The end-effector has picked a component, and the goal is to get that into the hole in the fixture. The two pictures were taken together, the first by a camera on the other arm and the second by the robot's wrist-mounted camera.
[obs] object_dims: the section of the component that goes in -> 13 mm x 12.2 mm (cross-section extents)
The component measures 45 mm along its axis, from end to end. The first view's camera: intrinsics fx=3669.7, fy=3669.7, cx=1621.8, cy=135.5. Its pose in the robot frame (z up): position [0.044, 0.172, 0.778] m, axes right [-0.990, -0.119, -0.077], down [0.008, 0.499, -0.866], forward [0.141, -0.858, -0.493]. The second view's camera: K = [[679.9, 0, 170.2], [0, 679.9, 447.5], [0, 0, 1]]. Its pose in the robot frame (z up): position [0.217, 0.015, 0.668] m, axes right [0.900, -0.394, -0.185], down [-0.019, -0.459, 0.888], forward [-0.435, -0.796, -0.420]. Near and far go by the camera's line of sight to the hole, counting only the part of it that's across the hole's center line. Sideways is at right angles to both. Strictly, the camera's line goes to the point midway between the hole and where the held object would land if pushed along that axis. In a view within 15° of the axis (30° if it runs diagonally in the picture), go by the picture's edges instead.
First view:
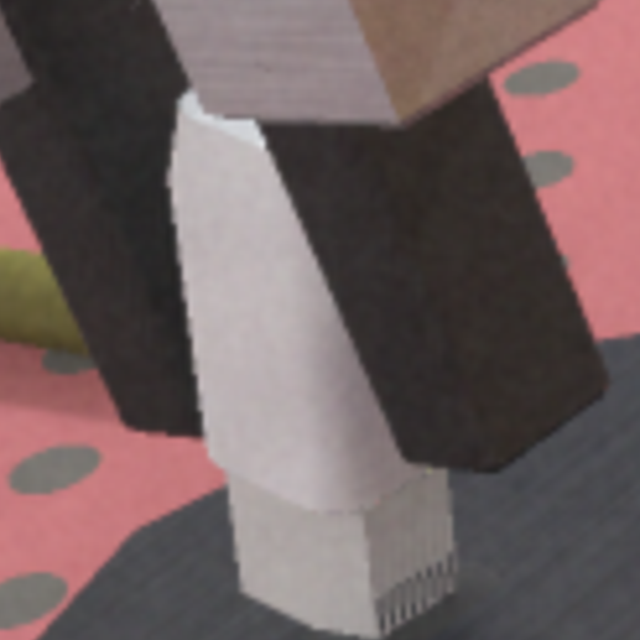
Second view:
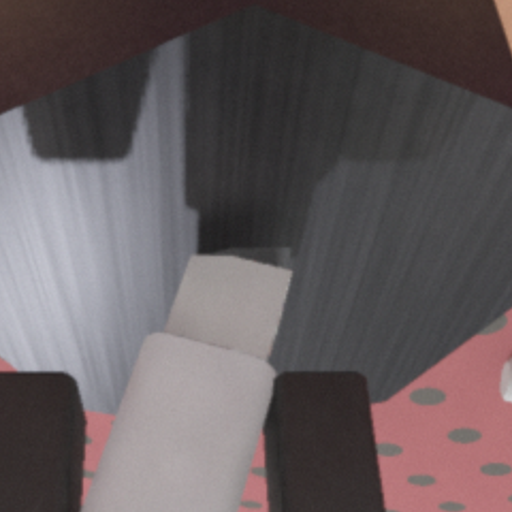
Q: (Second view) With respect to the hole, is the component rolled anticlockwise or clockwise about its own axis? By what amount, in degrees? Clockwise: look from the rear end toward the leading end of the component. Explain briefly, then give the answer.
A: Across its leading end, its midline runs from (191, 273) to (285, 297)
Matched to the hole, that would run from (191, 274) to (285, 296)
So it's rolled about 1° clockwise
=> Clockwise, 1 deg
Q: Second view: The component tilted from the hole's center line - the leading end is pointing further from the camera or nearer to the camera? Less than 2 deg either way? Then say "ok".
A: Nearer
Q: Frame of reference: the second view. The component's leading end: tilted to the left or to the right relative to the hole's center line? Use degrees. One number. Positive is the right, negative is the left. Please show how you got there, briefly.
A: Leading end at (238, 285)
30 mm back along its center line: (170, 491)
If it were straight, that would be at (249, 494)
The difference has a component of 79.5 px to the left
At about 8.59 px/mm, that's 79.5 / 8.59 = 9.3 mm
Its rear end leans asin(9.3 / 30) = 18° that way, so its leading end points to the right
=> +18
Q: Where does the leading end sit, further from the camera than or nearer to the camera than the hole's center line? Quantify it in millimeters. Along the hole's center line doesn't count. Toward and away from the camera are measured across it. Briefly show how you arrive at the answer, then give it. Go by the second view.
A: The second view: leading end at (238, 285), hole at (238, 279)
The first view: leading end at (360, 587), hole at (412, 603)
Let g be the gap along the axis, d the offset away from the second view's camera, and s the offset to the right in the second view
s ≈ -0.1 mm
In the second view it looks 0.8 mm out along the axis: 0.77 g + 0.63 d = 0.8
In the first view it looks -3.1 mm across the axis (right is positive): 0.78 d - 0.62 s = -3.1
Solving: g = 4.4 mm, d = -4.1 mm
=> Nearer, 4.1 mm
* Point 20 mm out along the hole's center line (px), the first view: (319, 393)
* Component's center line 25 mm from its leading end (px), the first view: (328, 322)
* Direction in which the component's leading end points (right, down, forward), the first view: [-0.07, 0.87, 0.48]
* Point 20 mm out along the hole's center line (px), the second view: (245, 402)
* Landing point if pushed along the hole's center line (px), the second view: (236, 259)
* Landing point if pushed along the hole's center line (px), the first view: (380, 631)
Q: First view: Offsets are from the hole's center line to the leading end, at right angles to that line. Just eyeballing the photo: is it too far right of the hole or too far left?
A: It's too far left.
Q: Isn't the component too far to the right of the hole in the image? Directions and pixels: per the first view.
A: No
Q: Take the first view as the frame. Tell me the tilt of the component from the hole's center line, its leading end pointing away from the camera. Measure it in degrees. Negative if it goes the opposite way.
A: +12
